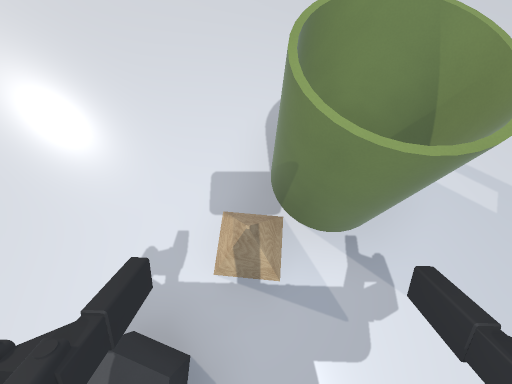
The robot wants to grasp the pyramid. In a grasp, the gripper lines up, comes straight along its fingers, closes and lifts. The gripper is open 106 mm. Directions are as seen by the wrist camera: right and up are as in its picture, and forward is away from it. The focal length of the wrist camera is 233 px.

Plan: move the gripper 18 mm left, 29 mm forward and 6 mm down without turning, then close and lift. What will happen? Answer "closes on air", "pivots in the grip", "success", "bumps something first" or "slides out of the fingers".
closes on air

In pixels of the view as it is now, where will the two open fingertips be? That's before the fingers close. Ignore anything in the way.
(143, 264) and (340, 270)

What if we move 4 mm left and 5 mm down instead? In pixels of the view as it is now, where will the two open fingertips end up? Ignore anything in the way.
(141, 285) and (399, 294)

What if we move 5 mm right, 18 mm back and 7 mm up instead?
(142, 270) and (461, 280)

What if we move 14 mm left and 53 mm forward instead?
(166, 244) and (332, 249)

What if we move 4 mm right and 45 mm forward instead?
(191, 247) and (366, 252)

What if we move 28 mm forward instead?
(174, 255) and (375, 261)

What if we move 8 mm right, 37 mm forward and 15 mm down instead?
(194, 276) and (381, 282)

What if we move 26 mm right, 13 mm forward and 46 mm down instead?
(220, 361) and (448, 369)
